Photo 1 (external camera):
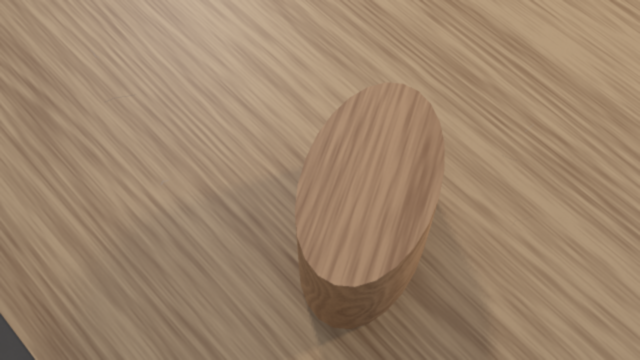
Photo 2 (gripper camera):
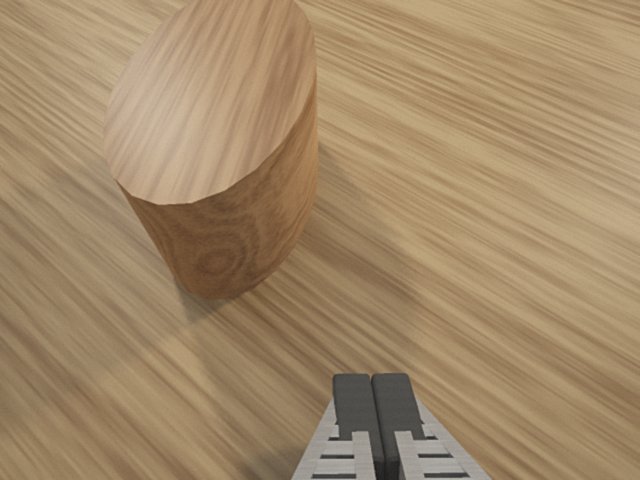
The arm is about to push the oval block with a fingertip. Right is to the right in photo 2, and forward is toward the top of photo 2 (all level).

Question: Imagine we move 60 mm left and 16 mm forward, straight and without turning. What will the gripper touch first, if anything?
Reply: Nothing

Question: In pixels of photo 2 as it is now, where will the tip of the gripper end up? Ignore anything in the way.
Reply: [107, 317]
